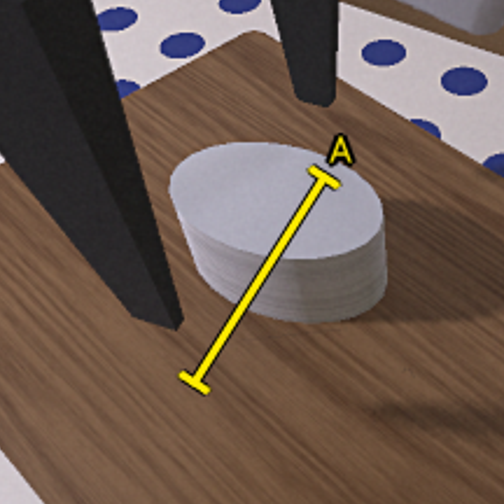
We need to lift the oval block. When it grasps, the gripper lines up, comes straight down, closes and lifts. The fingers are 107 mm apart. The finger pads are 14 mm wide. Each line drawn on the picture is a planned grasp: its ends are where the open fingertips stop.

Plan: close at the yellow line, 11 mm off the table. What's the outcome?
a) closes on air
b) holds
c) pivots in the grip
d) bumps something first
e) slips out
b
